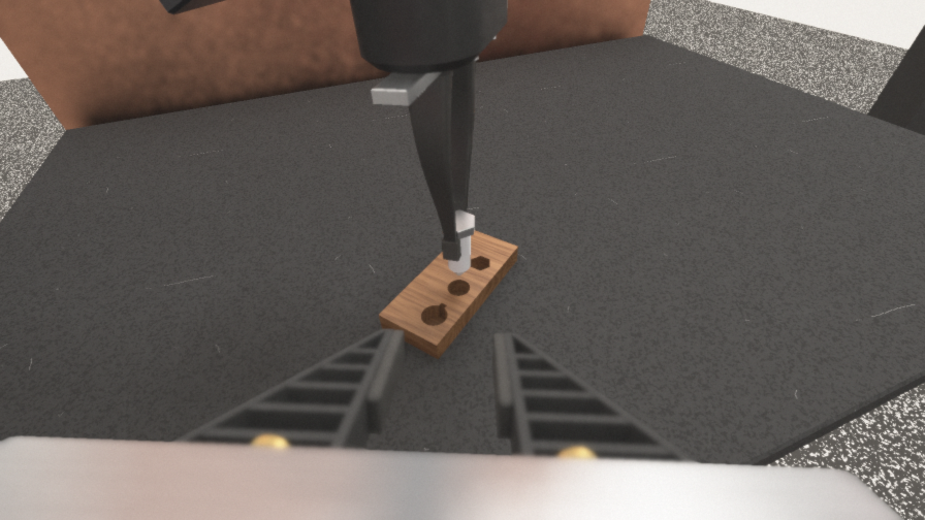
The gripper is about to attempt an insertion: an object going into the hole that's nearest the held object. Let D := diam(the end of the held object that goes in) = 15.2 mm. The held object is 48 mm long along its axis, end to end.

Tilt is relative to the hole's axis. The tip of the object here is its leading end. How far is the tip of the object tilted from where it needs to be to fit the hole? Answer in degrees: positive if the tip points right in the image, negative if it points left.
-2°
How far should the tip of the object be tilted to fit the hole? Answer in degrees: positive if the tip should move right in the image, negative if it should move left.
+2°
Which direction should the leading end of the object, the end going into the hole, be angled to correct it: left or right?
right
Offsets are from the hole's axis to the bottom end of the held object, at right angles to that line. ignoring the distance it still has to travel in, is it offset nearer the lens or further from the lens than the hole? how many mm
further from the lens, 4.4 mm
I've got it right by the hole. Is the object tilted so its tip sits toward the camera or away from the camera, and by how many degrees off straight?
Tip away from the camera, 2°
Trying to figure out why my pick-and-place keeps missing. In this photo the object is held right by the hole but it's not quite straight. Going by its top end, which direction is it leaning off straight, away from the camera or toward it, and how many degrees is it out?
Toward the camera, 2°
